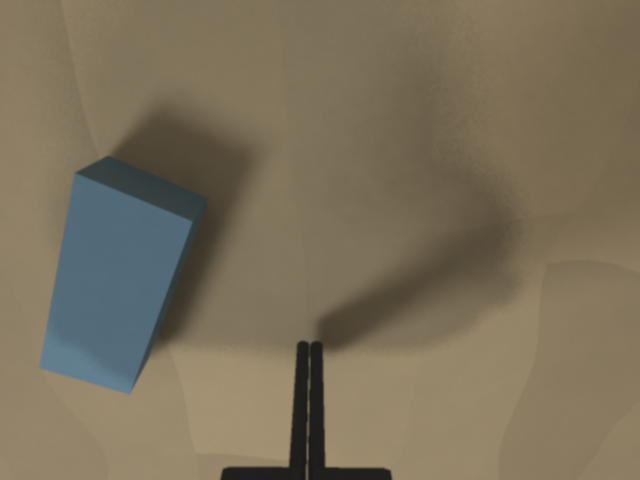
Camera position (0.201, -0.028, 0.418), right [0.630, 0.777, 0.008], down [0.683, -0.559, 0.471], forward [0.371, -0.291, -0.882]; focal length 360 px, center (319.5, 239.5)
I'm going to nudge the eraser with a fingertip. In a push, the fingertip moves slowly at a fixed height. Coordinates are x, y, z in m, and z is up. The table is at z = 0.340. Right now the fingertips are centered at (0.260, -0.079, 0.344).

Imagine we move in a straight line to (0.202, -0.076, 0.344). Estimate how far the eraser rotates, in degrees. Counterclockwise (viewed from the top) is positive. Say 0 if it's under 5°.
23

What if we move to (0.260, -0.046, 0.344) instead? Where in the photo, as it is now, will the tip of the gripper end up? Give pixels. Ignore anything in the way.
(406, 300)

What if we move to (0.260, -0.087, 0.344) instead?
(286, 372)

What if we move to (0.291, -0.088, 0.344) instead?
(350, 426)
